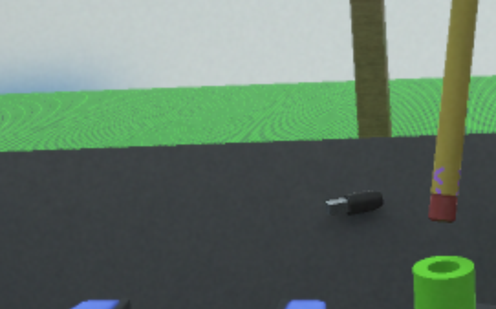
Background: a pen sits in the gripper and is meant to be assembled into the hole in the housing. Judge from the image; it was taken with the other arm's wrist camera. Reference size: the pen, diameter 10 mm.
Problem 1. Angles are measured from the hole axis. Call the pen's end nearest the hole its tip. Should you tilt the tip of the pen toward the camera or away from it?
away
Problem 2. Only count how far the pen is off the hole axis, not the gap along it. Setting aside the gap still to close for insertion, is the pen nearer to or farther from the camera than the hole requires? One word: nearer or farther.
farther
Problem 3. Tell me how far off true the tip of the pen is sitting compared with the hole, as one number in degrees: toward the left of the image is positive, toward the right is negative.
9°
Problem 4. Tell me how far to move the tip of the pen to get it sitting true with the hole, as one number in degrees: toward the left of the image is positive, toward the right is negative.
-9°
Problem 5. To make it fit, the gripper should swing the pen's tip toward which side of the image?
Right
